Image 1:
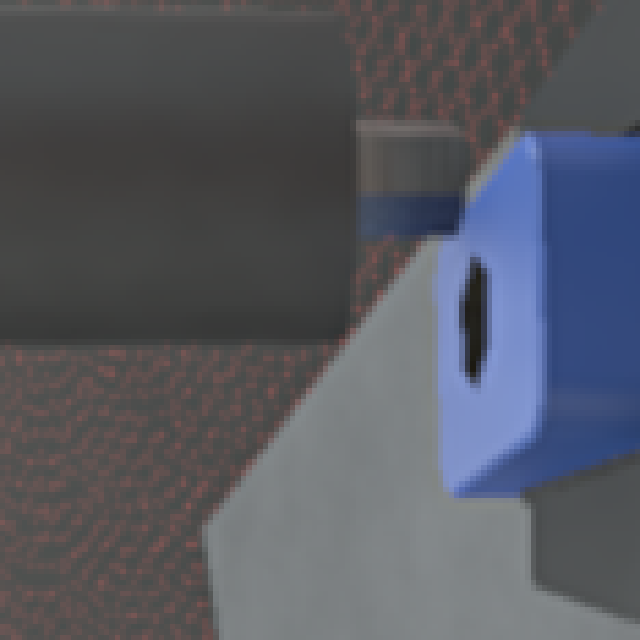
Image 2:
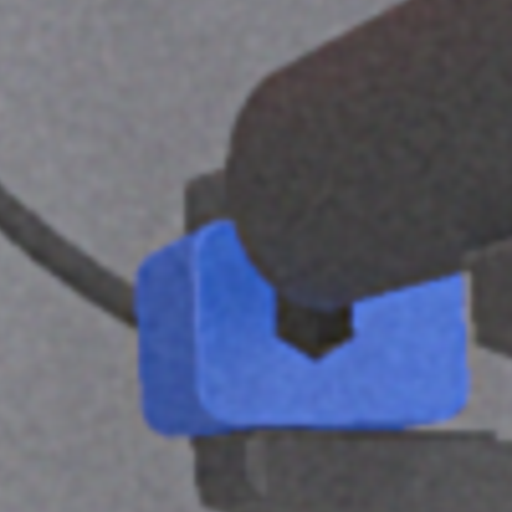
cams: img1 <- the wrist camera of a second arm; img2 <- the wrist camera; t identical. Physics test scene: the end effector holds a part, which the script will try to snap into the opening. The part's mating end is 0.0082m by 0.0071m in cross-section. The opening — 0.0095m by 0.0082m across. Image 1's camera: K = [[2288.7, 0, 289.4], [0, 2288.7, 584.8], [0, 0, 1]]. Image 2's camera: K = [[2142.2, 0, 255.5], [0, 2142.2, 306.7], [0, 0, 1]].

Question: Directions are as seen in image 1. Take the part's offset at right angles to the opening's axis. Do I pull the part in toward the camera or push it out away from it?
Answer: Pull it in toward the camera, 6 mm.
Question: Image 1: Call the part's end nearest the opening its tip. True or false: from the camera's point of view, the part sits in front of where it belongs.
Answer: False
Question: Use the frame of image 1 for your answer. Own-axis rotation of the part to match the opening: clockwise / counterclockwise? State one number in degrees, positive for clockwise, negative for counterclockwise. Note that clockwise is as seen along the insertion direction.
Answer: -1
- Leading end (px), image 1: (456, 180)
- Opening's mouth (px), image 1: (474, 321)
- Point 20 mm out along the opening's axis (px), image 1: (176, 316)
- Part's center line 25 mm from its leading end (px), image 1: (92, 177)
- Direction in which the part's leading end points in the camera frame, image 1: [0.99, -0.02, 0.15]
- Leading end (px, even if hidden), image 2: (280, 199)
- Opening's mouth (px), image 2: (314, 313)
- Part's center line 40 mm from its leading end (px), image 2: (486, 115)
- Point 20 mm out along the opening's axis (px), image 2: (410, 281)
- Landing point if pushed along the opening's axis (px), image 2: (279, 200)
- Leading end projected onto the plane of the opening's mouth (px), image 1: (459, 180)
